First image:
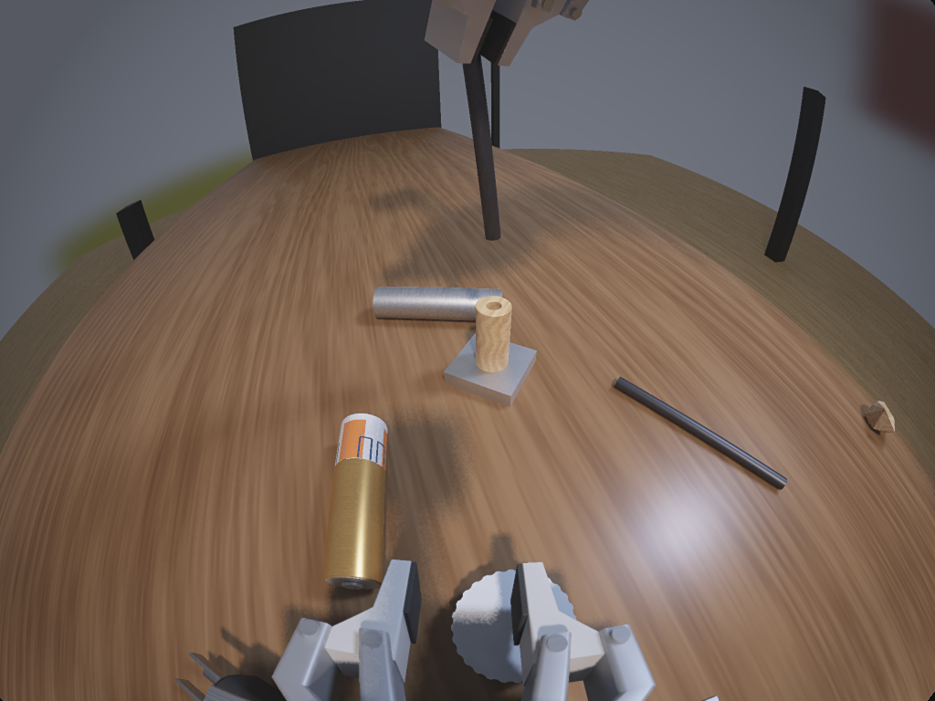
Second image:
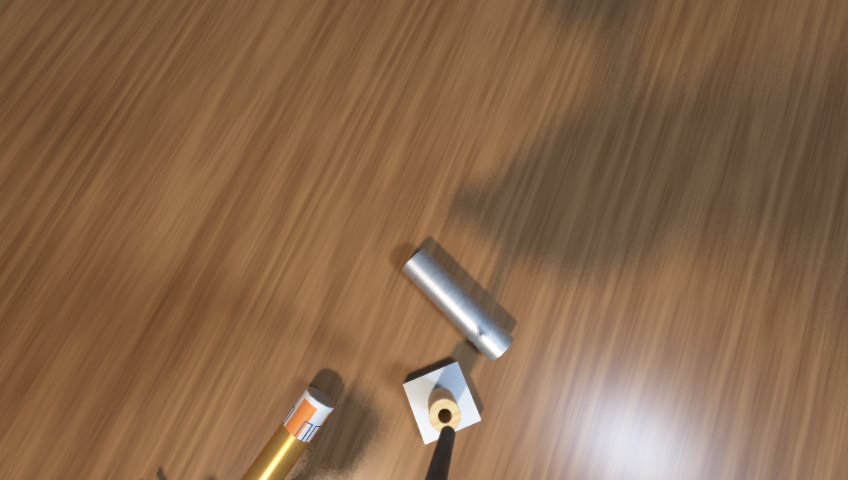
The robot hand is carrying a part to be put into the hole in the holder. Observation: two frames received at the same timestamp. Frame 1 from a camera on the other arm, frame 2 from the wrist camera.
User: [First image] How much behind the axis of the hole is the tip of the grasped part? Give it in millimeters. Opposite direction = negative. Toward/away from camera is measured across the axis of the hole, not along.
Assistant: -0.1

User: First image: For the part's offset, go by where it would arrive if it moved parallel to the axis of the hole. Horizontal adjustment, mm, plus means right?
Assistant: 0.9 mm

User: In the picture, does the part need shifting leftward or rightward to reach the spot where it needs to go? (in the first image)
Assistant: It needs shifting rightward.

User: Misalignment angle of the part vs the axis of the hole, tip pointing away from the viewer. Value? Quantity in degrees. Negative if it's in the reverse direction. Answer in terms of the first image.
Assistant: 5

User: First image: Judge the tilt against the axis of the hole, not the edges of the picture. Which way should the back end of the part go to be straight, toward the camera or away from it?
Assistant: Away from the camera, by 5°.
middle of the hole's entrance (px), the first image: (493, 305)
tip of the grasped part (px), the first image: (493, 236)
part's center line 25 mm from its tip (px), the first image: (487, 180)
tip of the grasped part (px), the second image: (447, 433)
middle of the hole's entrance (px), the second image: (444, 415)
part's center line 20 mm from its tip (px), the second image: (444, 448)
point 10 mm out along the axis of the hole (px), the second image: (446, 420)
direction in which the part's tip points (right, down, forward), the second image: [0.15, 0.22, 0.96]
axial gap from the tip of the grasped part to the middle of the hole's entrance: 34.4 mm
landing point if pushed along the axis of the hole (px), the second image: (443, 414)
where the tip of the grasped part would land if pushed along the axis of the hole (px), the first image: (491, 305)
